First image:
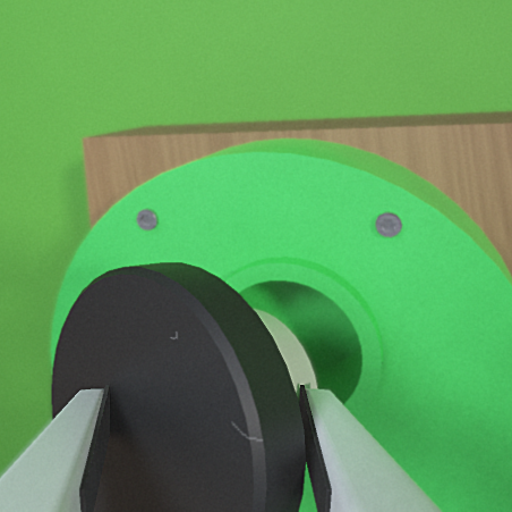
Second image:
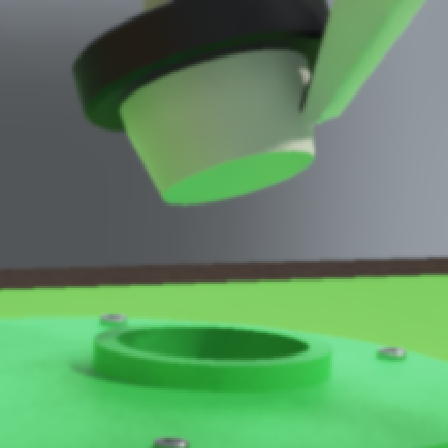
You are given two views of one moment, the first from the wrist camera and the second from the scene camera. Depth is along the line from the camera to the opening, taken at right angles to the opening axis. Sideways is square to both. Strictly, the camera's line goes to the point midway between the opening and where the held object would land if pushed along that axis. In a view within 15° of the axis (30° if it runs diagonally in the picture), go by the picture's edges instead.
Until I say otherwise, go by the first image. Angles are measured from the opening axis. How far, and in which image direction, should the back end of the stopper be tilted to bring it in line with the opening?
26° to the right
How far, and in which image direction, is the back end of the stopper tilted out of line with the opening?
26° to the left
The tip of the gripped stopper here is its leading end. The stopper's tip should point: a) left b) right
a
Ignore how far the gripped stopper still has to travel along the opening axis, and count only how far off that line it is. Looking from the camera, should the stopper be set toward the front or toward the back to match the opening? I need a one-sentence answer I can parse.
It should be set toward the back.
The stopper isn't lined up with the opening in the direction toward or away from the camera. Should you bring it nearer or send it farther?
Farther
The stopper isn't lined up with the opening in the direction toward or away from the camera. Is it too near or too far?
Too near
